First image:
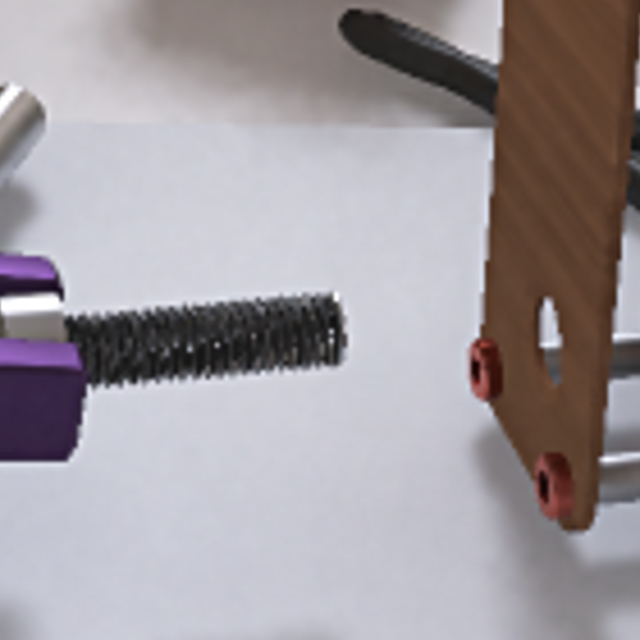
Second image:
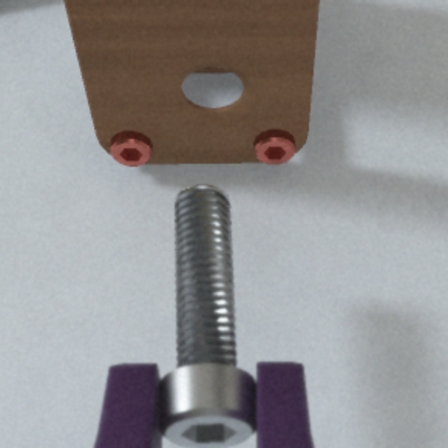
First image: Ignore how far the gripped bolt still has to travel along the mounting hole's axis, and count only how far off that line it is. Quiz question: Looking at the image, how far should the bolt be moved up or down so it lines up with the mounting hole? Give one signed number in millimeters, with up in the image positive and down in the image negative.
-3 mm
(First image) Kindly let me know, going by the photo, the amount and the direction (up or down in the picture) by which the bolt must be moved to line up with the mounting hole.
Down, 3 mm
